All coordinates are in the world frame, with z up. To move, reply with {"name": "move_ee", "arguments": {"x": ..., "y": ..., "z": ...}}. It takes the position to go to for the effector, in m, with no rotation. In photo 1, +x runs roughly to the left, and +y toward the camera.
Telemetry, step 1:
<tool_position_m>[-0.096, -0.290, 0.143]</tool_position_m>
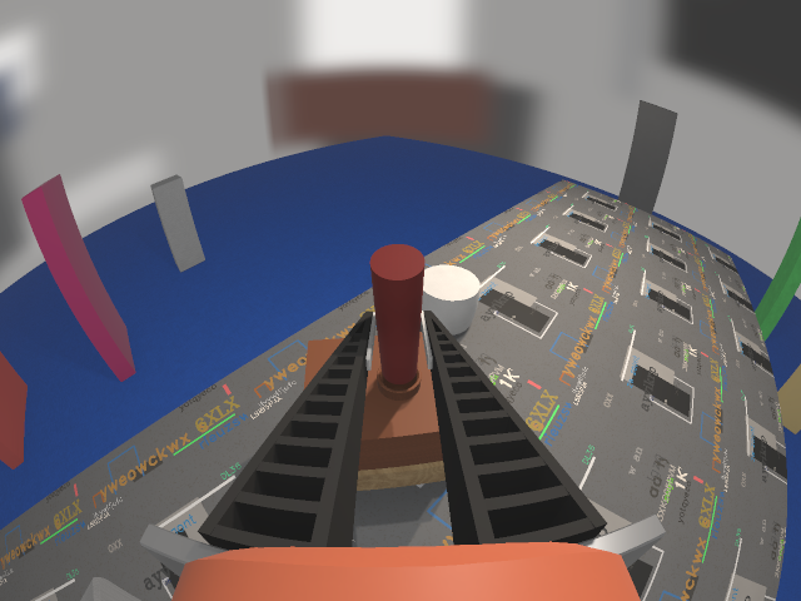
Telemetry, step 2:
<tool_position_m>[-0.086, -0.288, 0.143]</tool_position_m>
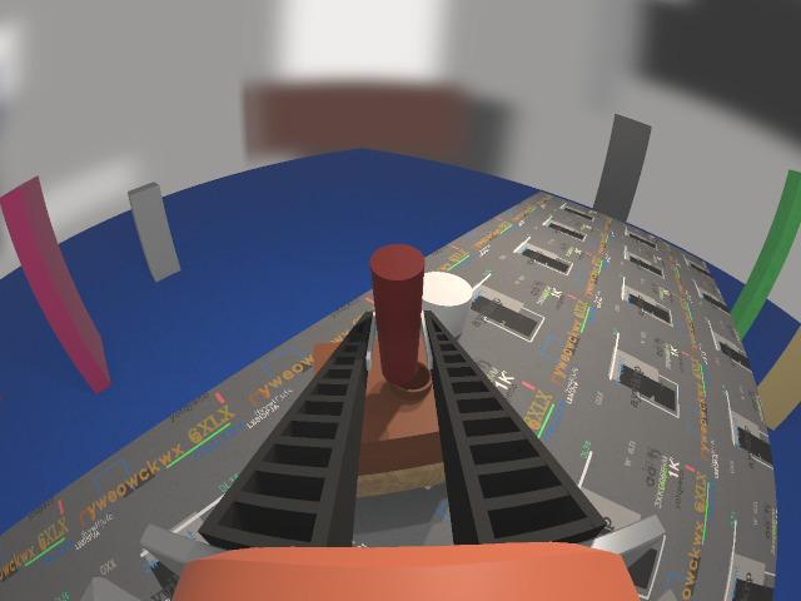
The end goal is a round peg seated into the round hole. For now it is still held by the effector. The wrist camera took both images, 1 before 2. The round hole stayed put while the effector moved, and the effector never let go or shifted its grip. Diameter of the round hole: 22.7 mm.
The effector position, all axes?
[-0.086, -0.288, 0.143]
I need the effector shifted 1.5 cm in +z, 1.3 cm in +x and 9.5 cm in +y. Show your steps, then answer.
Now at [-0.086, -0.288, 0.143]
Move by [0.013, 0.095, 0.015]
x: -0.086 + 0.013 = -0.073
y: -0.288 + 0.095 = -0.193
z: 0.143 + 0.015 = 0.158
Answer: {"name": "move_ee", "arguments": {"x": -0.073, "y": -0.193, "z": 0.158}}
